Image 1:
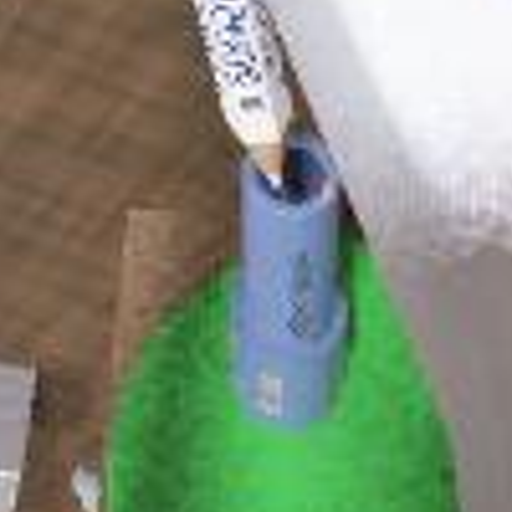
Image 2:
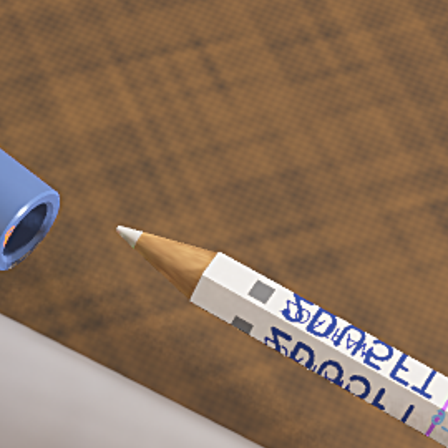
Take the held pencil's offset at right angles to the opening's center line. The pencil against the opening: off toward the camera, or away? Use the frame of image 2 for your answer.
toward the camera
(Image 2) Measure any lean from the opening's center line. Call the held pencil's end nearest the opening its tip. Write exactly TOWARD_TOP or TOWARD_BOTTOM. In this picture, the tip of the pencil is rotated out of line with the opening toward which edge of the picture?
TOWARD_BOTTOM
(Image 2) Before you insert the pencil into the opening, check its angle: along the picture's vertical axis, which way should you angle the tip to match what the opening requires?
Up
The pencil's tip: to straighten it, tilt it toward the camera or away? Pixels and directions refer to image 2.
Away, by 5°.
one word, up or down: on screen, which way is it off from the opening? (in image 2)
up
